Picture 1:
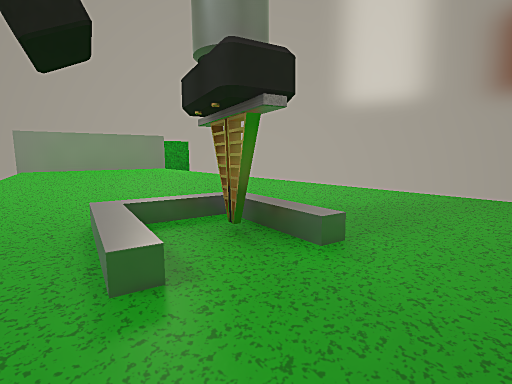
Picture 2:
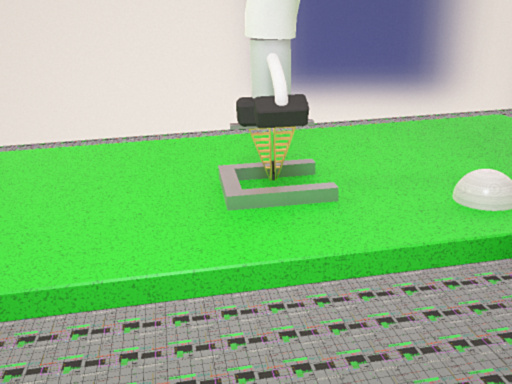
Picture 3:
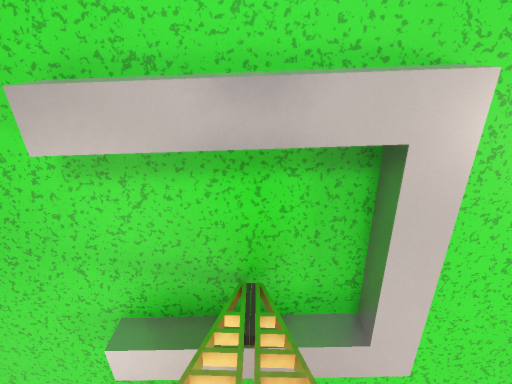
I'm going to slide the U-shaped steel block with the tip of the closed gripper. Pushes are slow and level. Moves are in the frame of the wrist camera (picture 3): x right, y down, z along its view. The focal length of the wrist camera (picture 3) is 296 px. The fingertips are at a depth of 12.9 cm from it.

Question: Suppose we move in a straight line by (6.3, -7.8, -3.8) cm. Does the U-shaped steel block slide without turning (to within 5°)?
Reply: Yes.

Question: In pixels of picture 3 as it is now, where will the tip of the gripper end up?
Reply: (453, 72)

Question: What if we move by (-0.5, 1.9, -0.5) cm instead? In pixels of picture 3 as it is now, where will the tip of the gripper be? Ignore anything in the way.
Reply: (237, 336)

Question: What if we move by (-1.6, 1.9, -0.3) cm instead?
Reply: (214, 333)

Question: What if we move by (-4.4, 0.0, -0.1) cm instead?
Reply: (149, 287)
